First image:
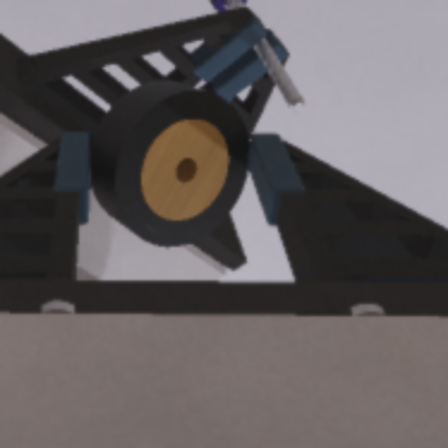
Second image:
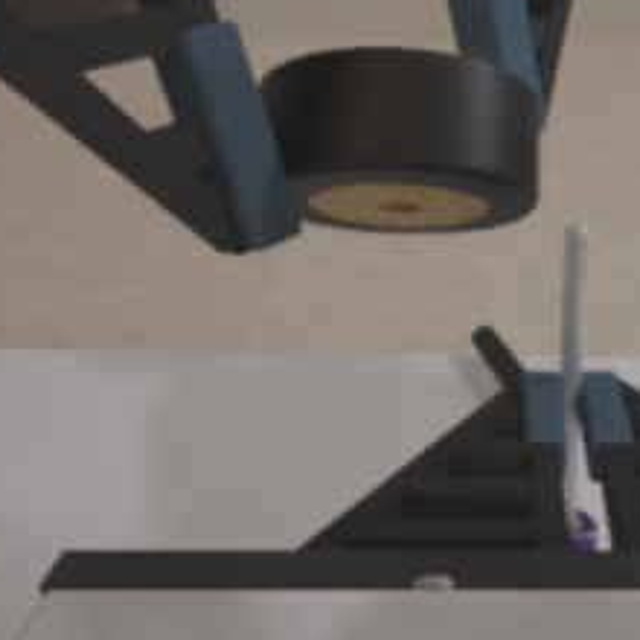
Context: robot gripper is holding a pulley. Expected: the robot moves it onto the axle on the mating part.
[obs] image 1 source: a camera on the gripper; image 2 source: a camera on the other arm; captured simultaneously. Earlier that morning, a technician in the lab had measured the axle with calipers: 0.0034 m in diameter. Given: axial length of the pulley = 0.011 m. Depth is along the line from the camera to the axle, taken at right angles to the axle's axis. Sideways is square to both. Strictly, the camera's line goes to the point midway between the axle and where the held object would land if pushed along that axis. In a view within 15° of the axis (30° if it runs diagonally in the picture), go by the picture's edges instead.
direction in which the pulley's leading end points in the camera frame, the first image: [-0.47, -0.21, 0.86]
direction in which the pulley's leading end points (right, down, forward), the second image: [-0.01, 1.00, -0.06]
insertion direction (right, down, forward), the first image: [-0.12, -0.58, 0.80]
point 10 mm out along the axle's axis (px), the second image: (580, 151)
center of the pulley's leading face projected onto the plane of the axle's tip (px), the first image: (145, 124)

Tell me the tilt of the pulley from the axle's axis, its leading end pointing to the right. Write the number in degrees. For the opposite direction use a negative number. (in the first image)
-28

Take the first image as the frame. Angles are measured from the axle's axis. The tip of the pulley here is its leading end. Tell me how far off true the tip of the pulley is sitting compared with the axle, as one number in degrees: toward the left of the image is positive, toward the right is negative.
28°
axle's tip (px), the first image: (298, 106)
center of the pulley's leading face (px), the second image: (399, 207)

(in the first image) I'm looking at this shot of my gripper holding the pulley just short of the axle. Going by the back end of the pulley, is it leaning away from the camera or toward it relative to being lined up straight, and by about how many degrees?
Toward the camera, 10°
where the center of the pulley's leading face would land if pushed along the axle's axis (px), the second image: (404, 292)
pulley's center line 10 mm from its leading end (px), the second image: (401, 114)
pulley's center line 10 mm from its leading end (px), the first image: (183, 169)
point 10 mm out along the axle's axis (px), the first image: (316, 136)
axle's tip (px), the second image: (576, 224)
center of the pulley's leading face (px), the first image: (154, 154)
